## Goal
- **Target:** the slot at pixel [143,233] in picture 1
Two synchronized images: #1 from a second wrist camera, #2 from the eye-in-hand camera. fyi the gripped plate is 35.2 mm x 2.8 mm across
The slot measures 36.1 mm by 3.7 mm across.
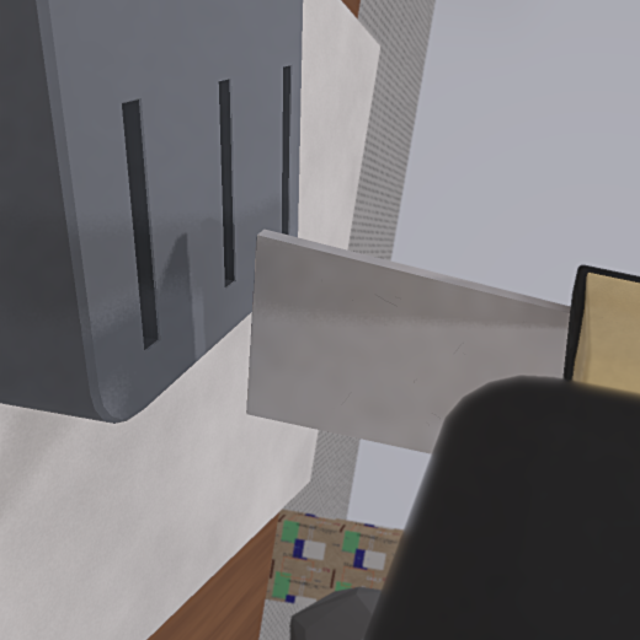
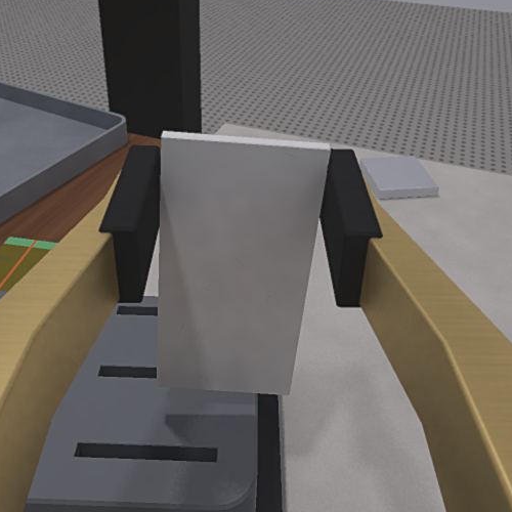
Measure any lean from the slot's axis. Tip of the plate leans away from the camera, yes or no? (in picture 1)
No

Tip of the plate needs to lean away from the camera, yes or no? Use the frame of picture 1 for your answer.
Yes

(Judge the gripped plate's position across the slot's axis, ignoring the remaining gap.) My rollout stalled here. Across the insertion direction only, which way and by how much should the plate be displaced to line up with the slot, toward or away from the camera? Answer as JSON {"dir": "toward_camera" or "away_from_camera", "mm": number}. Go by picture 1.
{"dir": "toward_camera", "mm": 20.0}

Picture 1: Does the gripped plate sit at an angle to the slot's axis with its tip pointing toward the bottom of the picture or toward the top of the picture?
up

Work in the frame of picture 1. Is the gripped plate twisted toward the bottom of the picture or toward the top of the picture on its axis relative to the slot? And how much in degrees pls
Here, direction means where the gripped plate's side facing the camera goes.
down, 0.9°

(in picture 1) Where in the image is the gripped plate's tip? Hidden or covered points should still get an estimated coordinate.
(254, 326)

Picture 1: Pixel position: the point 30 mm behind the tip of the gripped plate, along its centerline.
(429, 367)

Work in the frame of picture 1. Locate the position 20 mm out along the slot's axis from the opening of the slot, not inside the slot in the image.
(287, 262)

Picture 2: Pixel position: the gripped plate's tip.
(223, 387)

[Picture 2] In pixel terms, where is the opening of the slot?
(146, 451)

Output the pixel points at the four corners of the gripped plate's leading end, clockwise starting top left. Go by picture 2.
(157, 378), (288, 387), (289, 395), (156, 387)

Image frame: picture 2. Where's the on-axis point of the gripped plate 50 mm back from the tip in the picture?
(237, 233)

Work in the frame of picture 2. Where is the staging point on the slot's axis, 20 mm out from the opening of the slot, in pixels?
(141, 399)

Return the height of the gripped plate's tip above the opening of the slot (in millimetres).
9.5 mm

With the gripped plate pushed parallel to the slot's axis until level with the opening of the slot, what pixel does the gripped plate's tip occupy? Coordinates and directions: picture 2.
(223, 410)

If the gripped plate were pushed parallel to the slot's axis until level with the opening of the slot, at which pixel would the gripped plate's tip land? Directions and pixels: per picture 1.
(196, 315)
